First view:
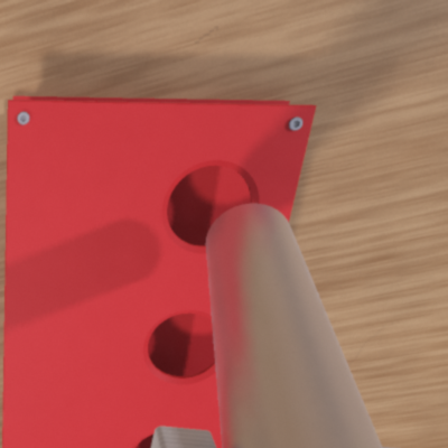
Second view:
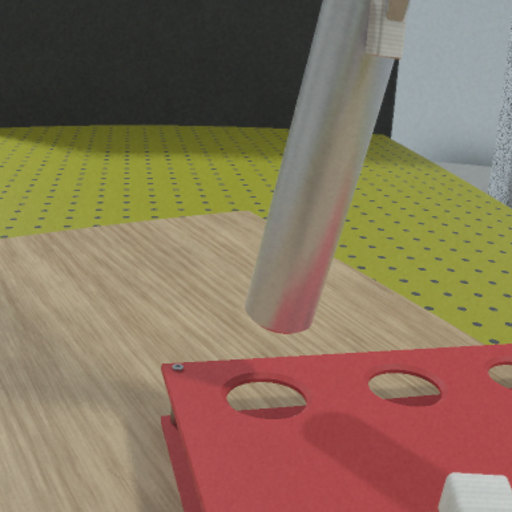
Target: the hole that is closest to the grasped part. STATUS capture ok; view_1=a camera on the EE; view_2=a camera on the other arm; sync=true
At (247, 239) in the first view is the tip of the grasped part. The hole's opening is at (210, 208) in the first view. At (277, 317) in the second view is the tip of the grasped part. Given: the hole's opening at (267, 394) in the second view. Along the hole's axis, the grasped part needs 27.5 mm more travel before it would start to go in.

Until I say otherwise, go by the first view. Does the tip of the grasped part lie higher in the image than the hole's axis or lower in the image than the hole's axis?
Lower

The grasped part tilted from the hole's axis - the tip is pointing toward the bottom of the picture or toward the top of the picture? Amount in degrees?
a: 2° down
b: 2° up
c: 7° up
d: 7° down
c

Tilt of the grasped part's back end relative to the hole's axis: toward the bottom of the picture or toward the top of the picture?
Down

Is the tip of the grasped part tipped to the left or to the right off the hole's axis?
Right

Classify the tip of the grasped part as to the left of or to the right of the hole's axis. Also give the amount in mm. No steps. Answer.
Right, 5.2 mm

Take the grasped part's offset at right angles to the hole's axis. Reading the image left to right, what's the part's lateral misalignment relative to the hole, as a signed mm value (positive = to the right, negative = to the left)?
+5.2 mm

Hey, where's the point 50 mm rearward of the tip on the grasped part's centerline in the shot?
(266, 321)

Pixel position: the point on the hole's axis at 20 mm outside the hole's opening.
(225, 223)

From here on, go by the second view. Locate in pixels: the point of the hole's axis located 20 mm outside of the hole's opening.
(271, 343)

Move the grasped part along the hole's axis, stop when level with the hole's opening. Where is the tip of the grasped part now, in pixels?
(271, 386)

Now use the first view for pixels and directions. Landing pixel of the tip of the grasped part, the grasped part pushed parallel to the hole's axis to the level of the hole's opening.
(223, 217)
